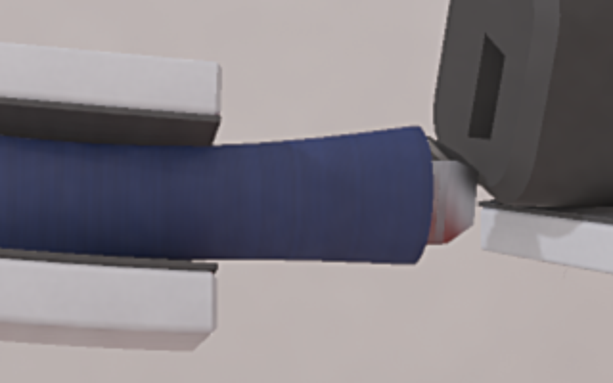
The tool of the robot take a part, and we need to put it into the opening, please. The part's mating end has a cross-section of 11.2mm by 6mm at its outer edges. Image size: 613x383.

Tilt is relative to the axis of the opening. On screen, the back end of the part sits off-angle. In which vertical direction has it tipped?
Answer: Down
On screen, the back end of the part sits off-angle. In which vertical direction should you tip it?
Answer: Up
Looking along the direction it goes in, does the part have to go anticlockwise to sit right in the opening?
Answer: No
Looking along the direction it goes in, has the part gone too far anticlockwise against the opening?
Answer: Yes
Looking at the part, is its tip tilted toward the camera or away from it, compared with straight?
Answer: away
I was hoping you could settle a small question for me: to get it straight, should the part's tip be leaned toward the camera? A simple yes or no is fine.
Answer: Yes
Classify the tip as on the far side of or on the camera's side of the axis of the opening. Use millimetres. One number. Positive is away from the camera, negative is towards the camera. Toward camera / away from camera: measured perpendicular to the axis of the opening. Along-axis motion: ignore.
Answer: 0.9
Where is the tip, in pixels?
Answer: (467, 193)
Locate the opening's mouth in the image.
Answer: (486, 91)
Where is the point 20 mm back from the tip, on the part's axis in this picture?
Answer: (279, 201)
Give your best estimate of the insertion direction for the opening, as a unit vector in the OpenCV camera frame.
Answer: [0.94, 0.09, 0.33]
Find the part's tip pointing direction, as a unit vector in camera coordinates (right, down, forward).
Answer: [0.89, 0.01, 0.45]
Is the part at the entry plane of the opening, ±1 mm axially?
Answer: Yes
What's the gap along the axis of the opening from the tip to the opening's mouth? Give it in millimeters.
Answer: 0.9 mm
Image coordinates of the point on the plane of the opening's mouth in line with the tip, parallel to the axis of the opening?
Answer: (475, 194)
